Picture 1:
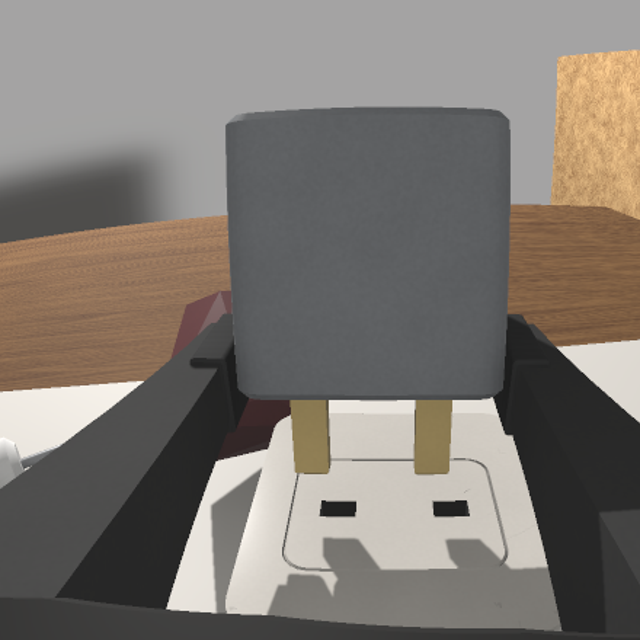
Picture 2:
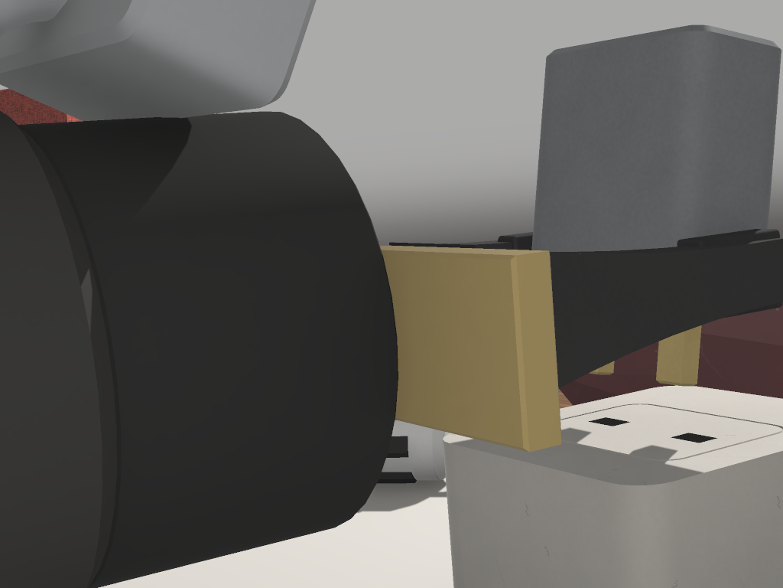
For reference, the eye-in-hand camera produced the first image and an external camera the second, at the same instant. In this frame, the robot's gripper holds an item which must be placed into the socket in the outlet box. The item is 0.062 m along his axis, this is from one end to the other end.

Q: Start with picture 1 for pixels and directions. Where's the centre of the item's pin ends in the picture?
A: [371, 470]
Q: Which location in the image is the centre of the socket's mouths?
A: [394, 509]
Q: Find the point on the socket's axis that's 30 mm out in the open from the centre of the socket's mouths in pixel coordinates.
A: [397, 373]
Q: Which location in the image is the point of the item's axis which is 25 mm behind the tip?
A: [370, 340]
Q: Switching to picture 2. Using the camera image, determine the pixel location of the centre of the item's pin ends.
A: [633, 378]
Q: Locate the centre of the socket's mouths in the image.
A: [649, 429]
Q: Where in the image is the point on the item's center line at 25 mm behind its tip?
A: [643, 246]
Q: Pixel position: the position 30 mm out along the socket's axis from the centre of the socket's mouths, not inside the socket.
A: [640, 268]
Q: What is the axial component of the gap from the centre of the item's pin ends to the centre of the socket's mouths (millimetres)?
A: 8.9
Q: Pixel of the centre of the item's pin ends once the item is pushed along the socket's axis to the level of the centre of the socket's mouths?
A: [636, 425]
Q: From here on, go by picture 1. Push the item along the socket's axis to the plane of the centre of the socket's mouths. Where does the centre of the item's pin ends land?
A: [372, 506]
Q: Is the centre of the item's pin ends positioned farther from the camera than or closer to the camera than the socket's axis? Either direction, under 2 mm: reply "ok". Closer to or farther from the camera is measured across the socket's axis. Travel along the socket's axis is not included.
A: ok
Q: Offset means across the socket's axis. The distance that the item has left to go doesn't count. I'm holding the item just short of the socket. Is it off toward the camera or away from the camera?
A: It's off away from the camera.
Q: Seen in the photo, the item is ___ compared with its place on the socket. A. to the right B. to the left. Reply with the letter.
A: B
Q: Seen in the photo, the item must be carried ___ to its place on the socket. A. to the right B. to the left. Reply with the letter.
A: A
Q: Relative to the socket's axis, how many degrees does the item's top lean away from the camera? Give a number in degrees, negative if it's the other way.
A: 11
